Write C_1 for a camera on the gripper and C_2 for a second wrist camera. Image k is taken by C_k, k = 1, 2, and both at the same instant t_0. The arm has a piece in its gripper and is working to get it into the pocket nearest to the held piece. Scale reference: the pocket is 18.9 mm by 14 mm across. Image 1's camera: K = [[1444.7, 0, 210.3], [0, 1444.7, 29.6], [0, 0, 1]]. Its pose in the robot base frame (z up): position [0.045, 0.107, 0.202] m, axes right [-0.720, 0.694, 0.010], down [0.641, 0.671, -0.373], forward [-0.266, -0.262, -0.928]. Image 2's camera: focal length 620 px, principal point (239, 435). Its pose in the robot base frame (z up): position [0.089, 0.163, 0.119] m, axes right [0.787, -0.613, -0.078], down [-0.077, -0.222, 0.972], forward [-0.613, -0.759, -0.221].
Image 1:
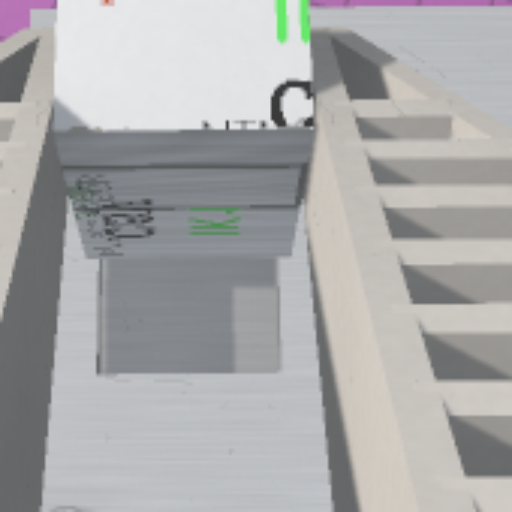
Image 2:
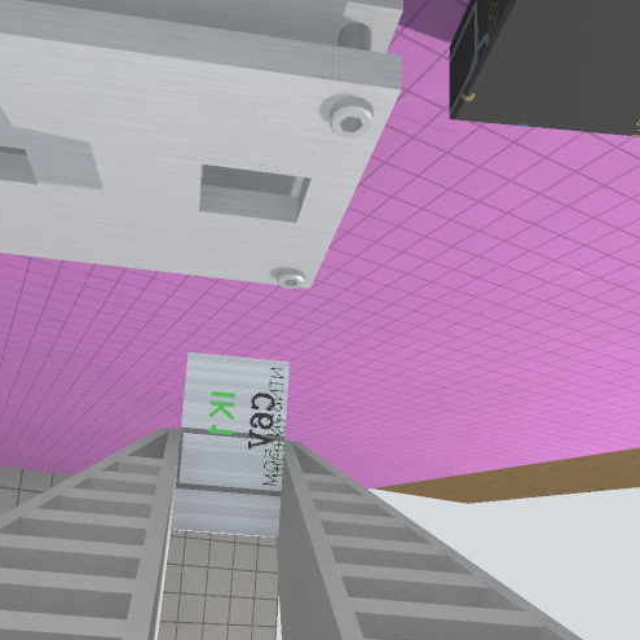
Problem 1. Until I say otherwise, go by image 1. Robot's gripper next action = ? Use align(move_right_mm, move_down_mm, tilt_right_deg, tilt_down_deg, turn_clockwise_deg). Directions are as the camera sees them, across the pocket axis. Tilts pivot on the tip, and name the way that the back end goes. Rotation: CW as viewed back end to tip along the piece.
align(0.0, 3.7, 0, 3, 0)
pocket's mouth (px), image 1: (189, 305)
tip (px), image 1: (188, 188)
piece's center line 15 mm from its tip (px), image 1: (186, 123)
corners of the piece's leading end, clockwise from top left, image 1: (89, 123), (286, 121), (291, 257), (86, 259)
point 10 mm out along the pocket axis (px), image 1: (188, 284)
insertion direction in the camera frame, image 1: [-0.01, 0.37, 0.93]
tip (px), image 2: (236, 366)
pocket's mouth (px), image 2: (252, 195)
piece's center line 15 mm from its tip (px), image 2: (229, 451)
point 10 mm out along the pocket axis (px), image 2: (247, 245)
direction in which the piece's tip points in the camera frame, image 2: [0.08, -0.98, 0.16]
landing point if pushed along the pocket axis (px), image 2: (249, 207)
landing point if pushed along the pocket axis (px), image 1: (189, 270)
